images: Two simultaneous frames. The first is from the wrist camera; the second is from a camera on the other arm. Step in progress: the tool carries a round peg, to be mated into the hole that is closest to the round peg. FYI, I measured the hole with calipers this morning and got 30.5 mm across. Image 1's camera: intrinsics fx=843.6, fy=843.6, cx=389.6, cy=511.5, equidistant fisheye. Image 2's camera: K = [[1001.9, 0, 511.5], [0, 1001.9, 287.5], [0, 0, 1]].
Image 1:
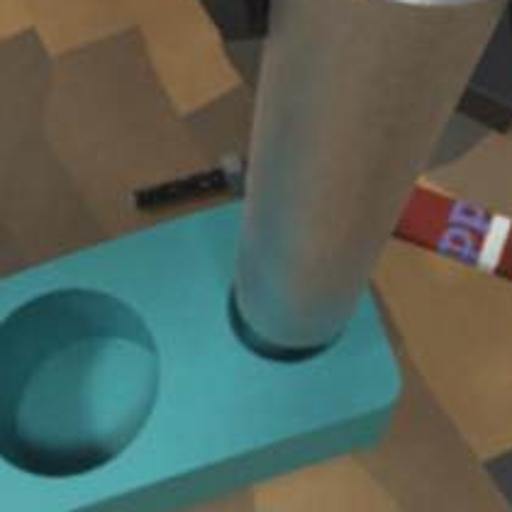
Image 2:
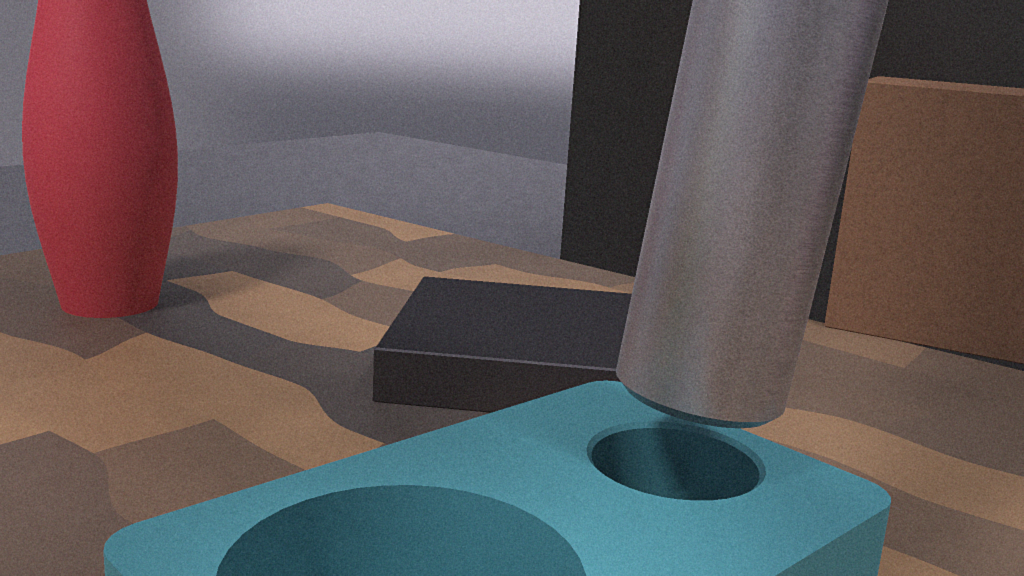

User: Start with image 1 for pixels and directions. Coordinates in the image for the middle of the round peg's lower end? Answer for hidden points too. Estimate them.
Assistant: (295, 292)

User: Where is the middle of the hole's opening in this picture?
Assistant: (288, 305)

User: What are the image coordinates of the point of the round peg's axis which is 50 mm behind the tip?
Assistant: (324, 193)

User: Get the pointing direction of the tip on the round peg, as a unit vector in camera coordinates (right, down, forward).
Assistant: [-0.21, 0.14, 0.97]

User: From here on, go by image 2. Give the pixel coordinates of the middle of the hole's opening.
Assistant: (675, 457)

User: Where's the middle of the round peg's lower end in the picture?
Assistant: (697, 398)

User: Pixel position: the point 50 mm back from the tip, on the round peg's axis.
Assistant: (761, 119)

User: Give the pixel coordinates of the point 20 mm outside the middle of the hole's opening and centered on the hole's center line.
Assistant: (687, 354)

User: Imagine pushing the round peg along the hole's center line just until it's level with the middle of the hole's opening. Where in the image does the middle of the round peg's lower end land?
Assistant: (689, 459)

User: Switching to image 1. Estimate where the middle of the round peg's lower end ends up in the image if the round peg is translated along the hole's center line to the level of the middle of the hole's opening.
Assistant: (296, 311)

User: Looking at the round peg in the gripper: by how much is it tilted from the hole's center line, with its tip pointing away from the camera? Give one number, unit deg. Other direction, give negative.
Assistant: 1

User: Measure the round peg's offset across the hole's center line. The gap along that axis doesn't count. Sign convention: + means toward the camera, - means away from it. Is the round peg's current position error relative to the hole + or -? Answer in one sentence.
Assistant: The error is +.

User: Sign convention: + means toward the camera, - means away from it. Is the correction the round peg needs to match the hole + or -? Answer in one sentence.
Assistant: The correction is -.

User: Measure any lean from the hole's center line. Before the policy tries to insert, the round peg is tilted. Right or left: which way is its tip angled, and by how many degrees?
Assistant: Left, 7 degrees

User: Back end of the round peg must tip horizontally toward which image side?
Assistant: Left

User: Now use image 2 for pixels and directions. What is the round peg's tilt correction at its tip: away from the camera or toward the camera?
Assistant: The tip needs 3° away from the camera.

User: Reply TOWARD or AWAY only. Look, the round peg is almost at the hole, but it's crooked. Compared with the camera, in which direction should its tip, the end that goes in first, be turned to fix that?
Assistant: AWAY
